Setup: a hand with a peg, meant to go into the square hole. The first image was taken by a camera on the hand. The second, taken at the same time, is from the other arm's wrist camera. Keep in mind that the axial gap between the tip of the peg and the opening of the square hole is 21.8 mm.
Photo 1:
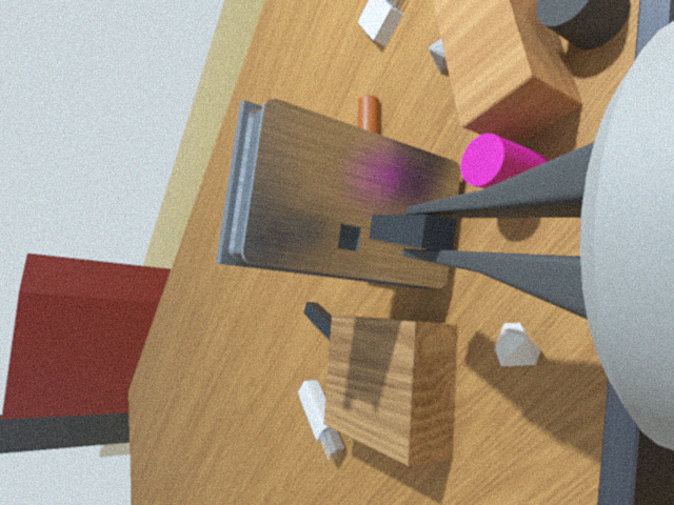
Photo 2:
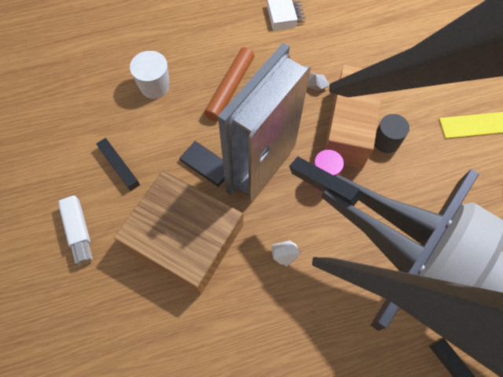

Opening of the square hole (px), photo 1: (349, 237)
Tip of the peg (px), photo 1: (382, 228)
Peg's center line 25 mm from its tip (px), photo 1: (405, 230)
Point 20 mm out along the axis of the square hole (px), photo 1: (378, 238)
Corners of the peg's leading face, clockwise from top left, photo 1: (372, 214), (395, 217), (392, 241), (368, 238)
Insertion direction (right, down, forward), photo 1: [-0.54, -0.03, 0.84]
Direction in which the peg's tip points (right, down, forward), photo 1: [-0.22, -0.07, 0.97]
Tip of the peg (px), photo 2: (294, 165)
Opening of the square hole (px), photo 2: (265, 152)
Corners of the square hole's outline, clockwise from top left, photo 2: (270, 143), (269, 150), (260, 161), (260, 154)
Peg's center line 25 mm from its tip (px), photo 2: (323, 181)
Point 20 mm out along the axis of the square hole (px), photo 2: (289, 168)
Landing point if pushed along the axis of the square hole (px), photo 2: (268, 148)
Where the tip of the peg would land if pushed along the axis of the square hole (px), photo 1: (351, 228)
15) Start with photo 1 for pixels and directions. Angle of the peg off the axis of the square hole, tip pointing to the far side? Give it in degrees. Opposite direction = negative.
19
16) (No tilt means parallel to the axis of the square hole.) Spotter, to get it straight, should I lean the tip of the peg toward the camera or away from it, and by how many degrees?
Toward the camera, 19°
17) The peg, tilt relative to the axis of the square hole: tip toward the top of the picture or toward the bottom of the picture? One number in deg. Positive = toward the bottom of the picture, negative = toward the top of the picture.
-2
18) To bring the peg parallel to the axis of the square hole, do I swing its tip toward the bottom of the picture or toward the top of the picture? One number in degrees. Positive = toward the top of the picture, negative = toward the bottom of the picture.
-2
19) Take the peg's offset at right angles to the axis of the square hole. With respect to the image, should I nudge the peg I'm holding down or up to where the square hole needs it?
down
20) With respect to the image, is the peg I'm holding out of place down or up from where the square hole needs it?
up
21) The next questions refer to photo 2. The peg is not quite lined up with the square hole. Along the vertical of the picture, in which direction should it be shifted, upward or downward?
Downward
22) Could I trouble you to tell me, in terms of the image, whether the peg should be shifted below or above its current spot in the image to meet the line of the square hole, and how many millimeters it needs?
Below, 3.8 mm
